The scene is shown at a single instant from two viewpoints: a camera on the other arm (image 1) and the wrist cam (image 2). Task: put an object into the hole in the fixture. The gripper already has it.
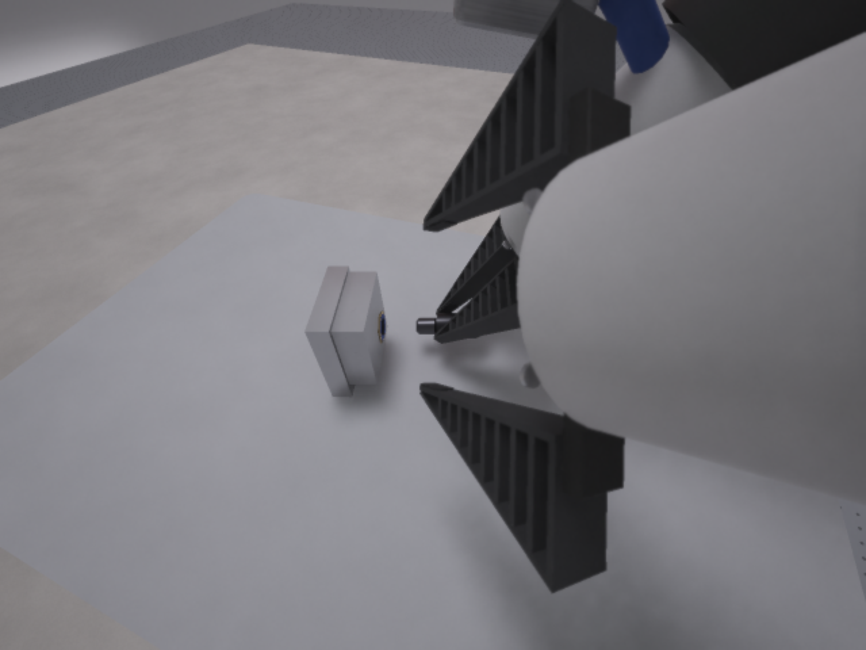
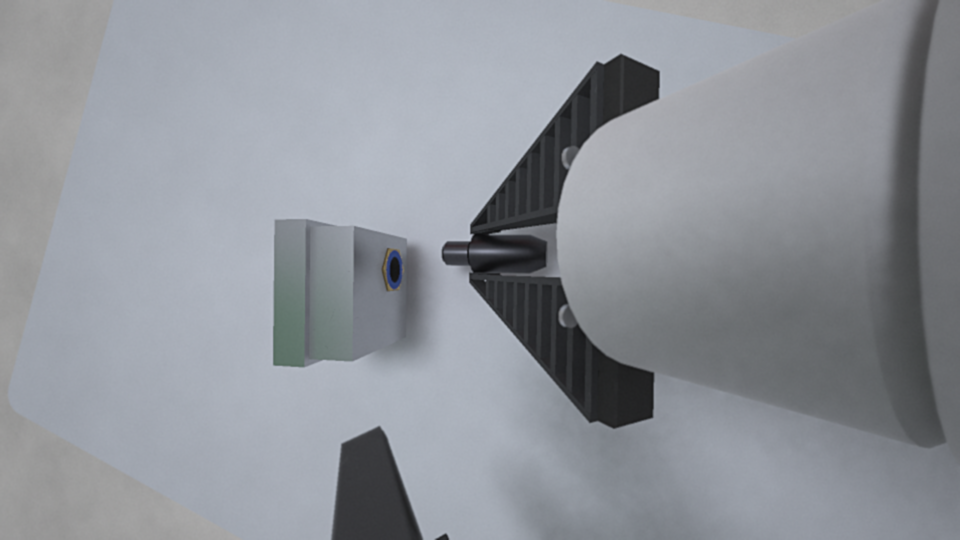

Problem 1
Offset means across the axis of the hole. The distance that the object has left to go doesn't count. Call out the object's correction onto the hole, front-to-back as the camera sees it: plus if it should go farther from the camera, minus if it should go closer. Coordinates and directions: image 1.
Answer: -11 mm
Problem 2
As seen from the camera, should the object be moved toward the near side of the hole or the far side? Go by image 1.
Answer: near
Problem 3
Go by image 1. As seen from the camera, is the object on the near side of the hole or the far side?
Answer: far
